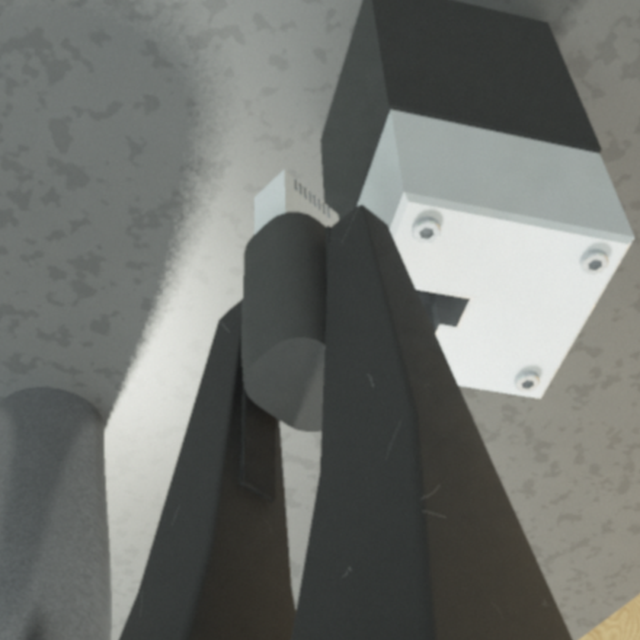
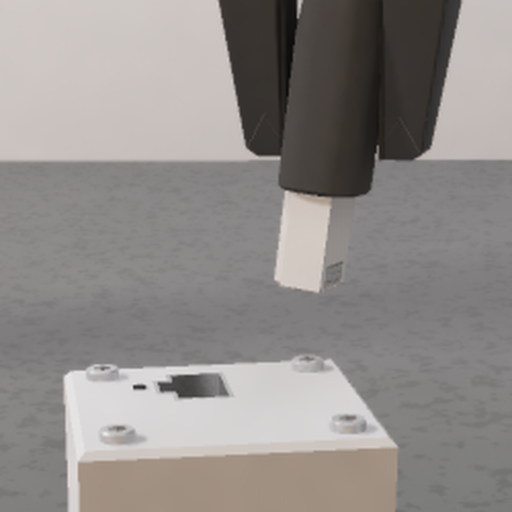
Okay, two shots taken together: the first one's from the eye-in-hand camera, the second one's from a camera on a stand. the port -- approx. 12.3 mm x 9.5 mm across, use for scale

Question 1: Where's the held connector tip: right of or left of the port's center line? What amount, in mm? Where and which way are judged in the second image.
Right, 16.9 mm
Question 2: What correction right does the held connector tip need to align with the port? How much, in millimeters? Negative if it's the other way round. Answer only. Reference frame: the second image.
-16.9
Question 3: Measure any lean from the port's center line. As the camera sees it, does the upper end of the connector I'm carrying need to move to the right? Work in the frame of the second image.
No
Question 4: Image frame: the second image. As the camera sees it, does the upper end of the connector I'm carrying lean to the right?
Yes
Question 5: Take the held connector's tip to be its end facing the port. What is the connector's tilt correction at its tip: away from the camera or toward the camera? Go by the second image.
The tip needs 2° away from the camera.
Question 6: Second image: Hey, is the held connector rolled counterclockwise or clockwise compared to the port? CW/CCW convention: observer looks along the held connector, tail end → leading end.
Clockwise
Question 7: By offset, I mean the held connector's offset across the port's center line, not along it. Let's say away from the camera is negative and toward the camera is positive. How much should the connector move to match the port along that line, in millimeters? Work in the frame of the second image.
+33.1 mm
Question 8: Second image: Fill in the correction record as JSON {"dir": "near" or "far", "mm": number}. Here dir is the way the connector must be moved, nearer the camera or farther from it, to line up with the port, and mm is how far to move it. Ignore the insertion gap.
{"dir": "near", "mm": 33.1}
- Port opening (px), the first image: (431, 307)
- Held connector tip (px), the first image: (296, 205)
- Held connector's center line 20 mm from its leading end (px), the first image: (300, 276)
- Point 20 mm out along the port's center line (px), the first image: (445, 388)
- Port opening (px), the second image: (199, 385)
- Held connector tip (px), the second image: (311, 285)
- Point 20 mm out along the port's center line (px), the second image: (198, 247)
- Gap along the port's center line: 7.2 mm
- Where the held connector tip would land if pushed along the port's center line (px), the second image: (311, 329)
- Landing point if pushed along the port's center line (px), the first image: (295, 178)
